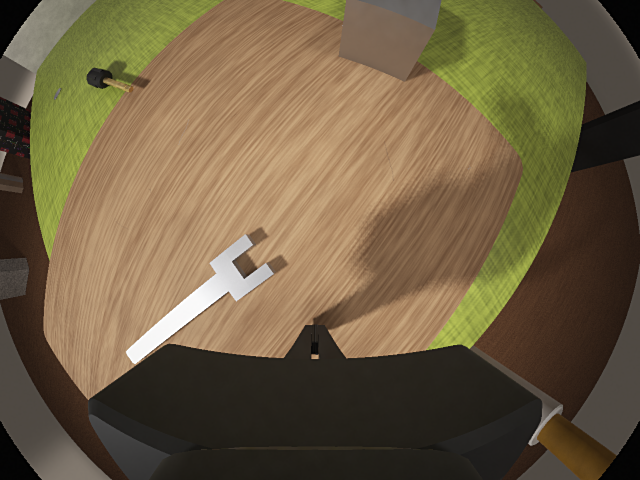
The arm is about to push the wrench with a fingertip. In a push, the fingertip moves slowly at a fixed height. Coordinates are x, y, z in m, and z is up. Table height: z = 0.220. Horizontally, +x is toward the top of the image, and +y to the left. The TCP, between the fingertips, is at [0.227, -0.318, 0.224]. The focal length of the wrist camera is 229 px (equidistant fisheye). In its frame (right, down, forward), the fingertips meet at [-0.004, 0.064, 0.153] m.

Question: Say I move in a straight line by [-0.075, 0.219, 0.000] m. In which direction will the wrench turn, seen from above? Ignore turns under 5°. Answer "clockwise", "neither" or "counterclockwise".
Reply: neither
